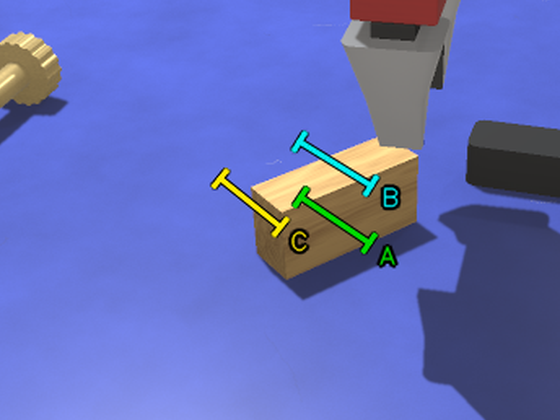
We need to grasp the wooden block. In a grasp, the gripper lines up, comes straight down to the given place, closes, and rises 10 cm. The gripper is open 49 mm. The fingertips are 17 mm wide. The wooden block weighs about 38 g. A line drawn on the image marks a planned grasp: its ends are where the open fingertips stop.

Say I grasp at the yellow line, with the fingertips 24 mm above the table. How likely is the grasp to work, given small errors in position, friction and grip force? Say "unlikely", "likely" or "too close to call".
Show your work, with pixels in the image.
Open fingertips: (220, 178) and (280, 226)
Way in: a finger hits the wooden block at (296, 200).
Answer: unlikely
